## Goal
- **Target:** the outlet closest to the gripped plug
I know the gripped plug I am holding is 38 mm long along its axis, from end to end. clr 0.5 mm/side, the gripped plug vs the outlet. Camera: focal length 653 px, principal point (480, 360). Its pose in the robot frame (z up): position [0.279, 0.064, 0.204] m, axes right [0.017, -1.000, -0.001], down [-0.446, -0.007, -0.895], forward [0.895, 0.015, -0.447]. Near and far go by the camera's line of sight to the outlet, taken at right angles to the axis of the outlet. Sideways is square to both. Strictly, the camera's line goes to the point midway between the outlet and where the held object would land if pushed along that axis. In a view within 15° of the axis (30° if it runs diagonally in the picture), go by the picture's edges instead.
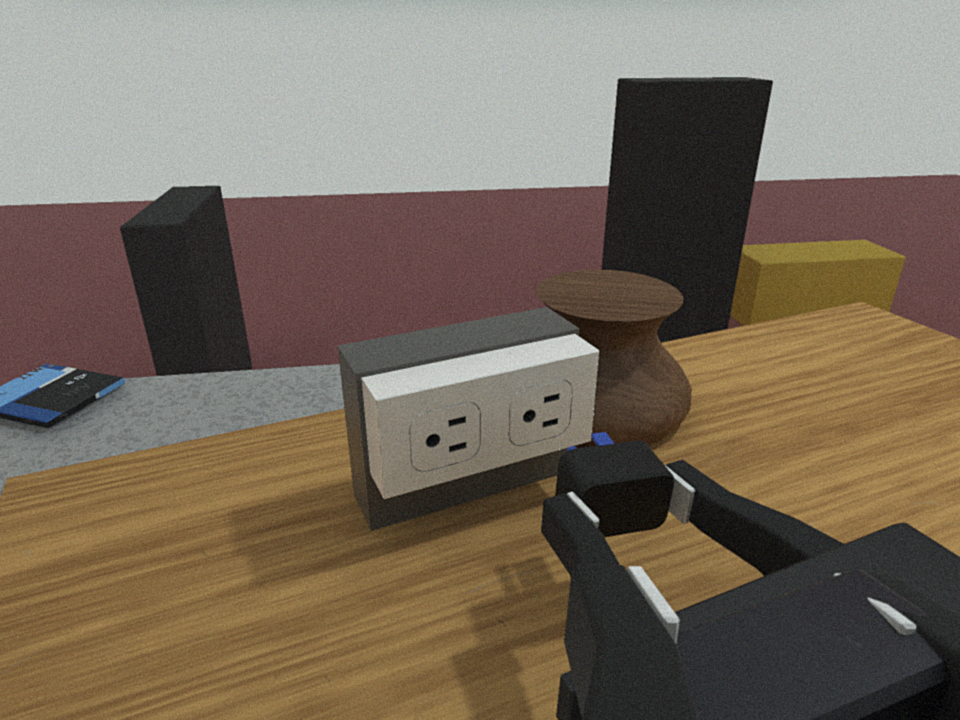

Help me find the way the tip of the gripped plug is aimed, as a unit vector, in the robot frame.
[0.96, 0.27, 0.02]

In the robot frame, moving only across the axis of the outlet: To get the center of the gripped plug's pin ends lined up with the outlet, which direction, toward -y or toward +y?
+y

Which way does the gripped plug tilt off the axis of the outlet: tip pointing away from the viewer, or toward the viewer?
Away

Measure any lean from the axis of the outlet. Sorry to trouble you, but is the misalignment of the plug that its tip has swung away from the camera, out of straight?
Yes

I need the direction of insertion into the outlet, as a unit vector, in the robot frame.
[0.90, 0.44, 0.00]

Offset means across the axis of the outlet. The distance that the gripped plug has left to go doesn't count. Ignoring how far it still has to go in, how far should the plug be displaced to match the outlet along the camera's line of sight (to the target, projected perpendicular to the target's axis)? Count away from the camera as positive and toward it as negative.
-5.3 mm

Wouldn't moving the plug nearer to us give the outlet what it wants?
Yes

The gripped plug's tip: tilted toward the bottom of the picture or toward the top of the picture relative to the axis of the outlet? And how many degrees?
8.6° up

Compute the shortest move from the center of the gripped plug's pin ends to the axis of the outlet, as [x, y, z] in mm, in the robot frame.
[-2.1, 4.3, 2.8]

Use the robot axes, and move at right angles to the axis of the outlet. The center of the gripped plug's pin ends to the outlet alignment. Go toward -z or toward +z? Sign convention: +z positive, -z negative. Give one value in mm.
2.8

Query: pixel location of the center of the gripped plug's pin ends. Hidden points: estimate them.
(584, 448)

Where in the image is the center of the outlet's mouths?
(541, 413)

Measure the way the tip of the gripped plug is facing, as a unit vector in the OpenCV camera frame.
[-0.25, -0.45, 0.86]

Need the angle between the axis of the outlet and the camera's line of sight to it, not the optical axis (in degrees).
42.9

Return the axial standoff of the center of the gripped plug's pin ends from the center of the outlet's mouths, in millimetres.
27.8

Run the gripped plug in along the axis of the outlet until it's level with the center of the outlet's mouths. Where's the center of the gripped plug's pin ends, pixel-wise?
(550, 416)
